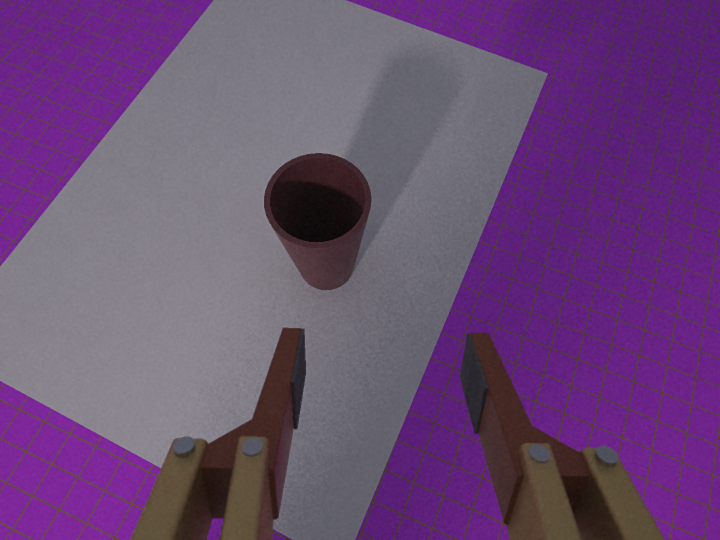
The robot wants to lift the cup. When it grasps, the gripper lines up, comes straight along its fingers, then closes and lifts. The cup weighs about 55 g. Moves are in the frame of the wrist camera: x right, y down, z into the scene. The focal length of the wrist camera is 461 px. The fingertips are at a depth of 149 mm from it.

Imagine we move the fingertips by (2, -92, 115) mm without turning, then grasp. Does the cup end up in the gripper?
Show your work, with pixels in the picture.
Open fingertips: (333, 155) and (422, 157)
Their height above the table: 112 mm
Way in: clear.
Between the pads: nothing. They close 2 mm to the side of it.
Answer: No.

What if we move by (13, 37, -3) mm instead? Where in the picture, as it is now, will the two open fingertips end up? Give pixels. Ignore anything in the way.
(346, 467) and (507, 471)

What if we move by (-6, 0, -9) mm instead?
(281, 355) and (449, 360)
